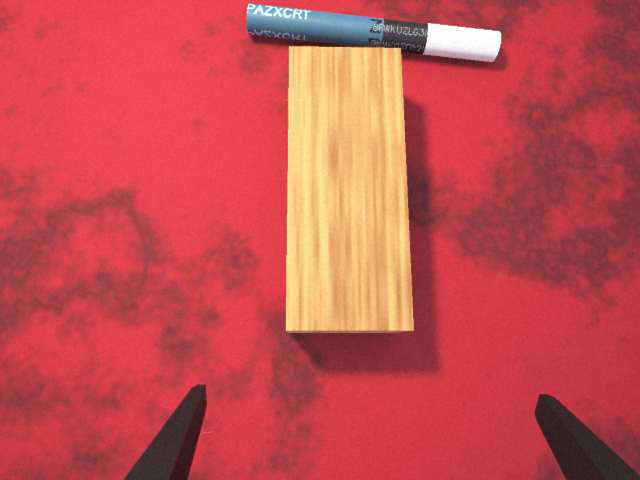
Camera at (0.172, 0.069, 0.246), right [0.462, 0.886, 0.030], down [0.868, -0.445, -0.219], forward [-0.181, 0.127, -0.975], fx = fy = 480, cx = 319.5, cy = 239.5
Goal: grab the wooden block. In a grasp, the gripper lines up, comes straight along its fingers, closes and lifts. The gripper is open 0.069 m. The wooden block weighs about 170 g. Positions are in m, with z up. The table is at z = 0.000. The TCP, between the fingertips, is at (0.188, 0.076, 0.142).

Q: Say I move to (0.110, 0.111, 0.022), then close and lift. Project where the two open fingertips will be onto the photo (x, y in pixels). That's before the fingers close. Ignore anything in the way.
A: (253, 189) and (394, 195)

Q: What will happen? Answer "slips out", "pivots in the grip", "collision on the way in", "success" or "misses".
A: collision on the way in

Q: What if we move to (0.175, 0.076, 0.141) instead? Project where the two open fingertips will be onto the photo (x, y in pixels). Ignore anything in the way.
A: (178, 339) and (499, 349)
